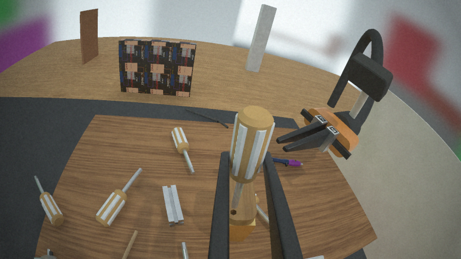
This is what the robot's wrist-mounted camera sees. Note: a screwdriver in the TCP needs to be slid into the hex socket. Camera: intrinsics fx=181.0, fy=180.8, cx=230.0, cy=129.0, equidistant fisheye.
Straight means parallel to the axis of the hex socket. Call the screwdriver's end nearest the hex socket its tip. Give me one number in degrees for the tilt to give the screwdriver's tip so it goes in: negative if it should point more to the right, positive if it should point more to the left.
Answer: -3°
